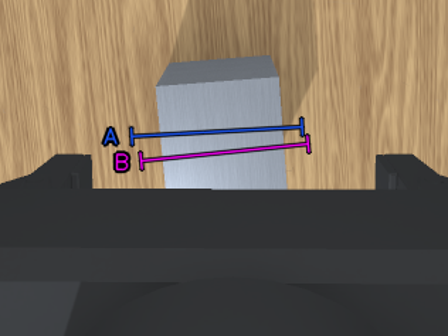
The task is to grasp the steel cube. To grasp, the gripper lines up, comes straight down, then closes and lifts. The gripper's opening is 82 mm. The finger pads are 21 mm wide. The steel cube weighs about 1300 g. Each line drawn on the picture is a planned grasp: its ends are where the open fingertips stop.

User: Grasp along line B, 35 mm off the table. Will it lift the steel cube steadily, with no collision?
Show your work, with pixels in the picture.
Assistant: Open fingertips: [141, 160] and [308, 143]
Way in: clear.
The fingers overlap it by 20 mm from their tips.
Width at the pads: 55 mm
Once gripped, the pads press on it head-on.
Weight: about 1300 g
Center of mass: [222, 123], 12 mm horizontally from the middle of where it's gripped
The pads can hold that.
Answer: Yes
